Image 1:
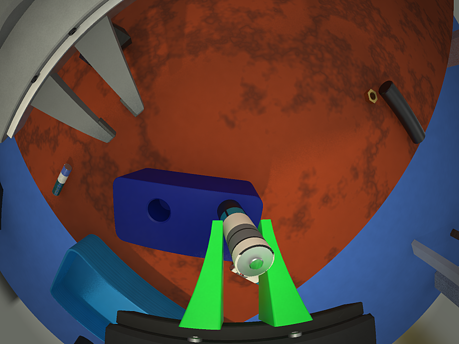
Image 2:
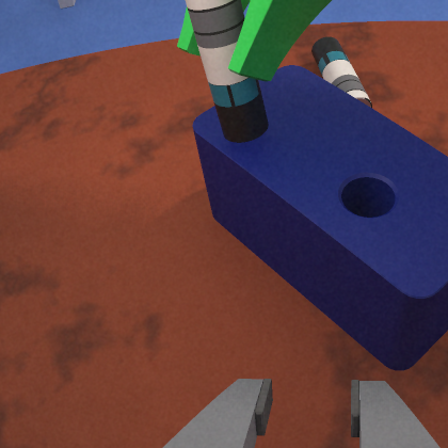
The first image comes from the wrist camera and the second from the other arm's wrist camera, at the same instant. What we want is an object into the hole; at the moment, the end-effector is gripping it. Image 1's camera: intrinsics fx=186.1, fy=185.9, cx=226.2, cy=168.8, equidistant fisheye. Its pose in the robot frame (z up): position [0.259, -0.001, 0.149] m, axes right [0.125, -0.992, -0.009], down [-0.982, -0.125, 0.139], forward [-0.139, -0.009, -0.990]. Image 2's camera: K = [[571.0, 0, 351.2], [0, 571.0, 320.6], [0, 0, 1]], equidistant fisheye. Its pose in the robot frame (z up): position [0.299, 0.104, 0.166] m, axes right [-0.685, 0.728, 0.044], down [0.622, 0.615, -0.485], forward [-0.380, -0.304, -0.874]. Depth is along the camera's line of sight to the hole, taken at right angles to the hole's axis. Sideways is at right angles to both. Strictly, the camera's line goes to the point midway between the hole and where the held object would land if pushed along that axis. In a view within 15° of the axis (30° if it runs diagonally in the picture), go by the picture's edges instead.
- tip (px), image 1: (229, 210)
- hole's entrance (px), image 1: (158, 211)
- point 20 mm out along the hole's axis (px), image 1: (145, 224)
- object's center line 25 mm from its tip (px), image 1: (239, 230)
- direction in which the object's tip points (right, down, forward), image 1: [-0.17, -0.15, 0.97]
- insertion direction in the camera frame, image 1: [0.01, -0.14, 0.99]
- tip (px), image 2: (246, 129)
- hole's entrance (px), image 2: (368, 194)
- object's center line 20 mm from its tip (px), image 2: (231, 75)
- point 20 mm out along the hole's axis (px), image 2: (373, 143)
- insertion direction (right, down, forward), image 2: [-0.04, 0.48, 0.87]
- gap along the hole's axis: 2 mm
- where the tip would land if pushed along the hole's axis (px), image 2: (246, 135)
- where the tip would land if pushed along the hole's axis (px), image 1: (229, 209)
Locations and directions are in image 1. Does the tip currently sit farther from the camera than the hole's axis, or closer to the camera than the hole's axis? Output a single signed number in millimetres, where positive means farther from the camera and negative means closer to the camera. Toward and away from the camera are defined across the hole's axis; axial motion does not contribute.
-23
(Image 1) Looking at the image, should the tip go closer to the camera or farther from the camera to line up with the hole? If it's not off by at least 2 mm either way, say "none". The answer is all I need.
farther
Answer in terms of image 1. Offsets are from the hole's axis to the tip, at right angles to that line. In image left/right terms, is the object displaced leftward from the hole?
No
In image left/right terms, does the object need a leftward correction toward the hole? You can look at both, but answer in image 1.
Yes
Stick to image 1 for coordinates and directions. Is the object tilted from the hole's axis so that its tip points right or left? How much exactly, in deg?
9 degrees left
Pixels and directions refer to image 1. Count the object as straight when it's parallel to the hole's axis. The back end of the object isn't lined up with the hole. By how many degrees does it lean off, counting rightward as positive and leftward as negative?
+9°
